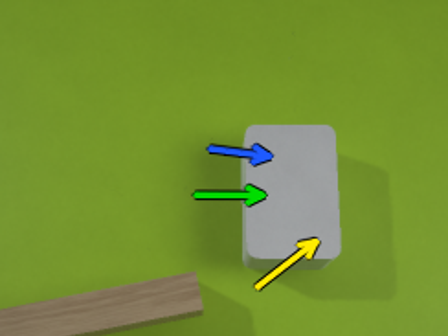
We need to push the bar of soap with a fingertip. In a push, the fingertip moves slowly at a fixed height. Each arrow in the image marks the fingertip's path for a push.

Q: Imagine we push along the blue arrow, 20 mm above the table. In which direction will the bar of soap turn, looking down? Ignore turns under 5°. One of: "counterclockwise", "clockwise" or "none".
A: clockwise
